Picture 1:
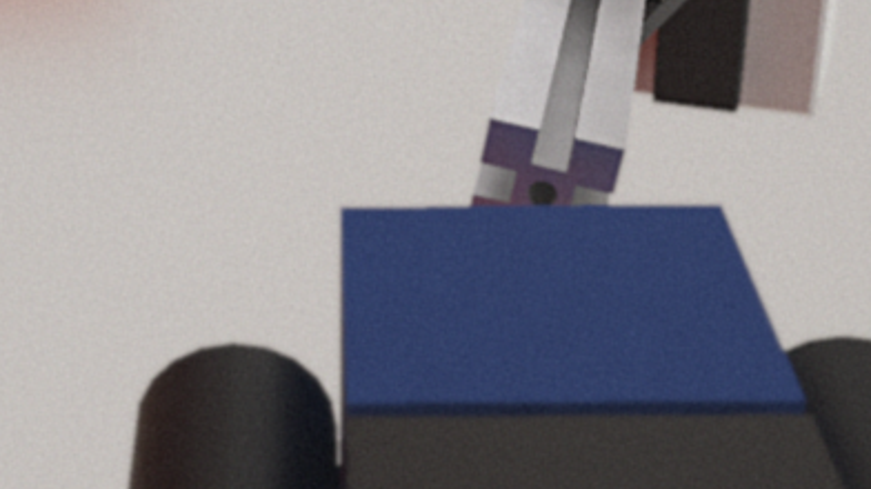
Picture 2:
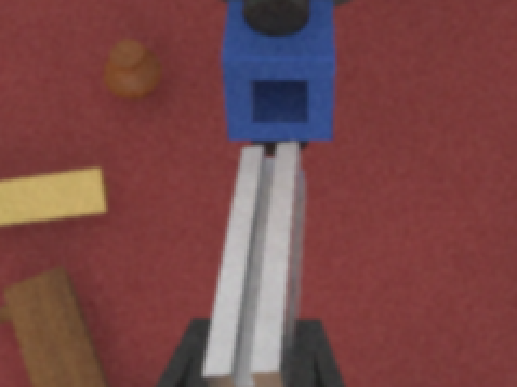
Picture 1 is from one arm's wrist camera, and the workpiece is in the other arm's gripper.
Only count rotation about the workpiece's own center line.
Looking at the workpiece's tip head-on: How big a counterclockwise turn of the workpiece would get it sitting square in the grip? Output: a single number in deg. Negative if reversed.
9
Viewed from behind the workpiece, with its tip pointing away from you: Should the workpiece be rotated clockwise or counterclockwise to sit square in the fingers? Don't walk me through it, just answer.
Clockwise
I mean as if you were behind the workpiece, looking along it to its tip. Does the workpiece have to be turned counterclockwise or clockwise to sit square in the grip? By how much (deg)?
9 degrees clockwise
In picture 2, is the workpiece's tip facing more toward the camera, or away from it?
Away
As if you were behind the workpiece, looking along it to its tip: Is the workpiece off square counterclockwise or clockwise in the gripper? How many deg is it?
9 degrees counterclockwise
